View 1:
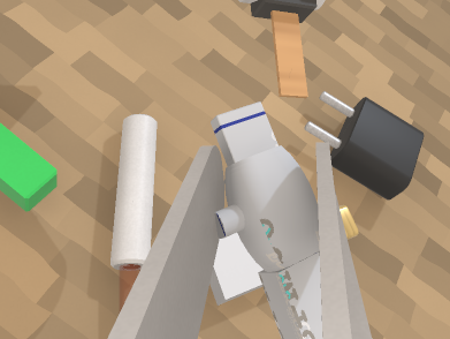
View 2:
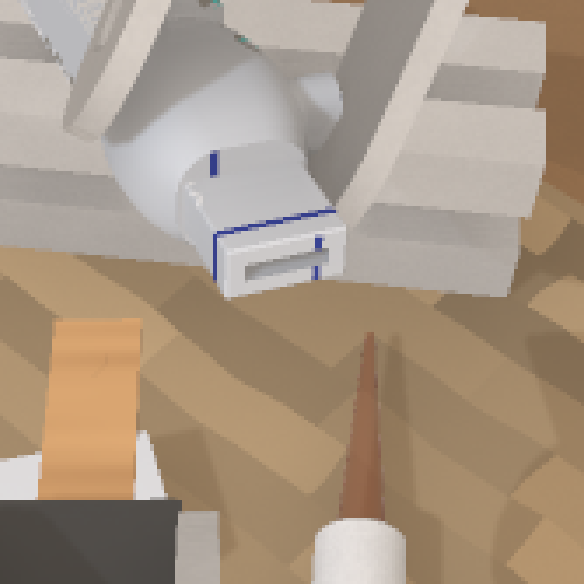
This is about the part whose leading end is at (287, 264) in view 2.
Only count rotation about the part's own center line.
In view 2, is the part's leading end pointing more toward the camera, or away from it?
toward

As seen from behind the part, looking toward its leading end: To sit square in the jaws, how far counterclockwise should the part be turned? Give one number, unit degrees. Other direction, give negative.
29

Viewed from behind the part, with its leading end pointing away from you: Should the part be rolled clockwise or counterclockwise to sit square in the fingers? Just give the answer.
counterclockwise

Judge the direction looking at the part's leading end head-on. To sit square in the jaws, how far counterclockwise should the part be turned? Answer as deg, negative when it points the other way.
-29

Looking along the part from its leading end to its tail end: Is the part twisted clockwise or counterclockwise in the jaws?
counterclockwise
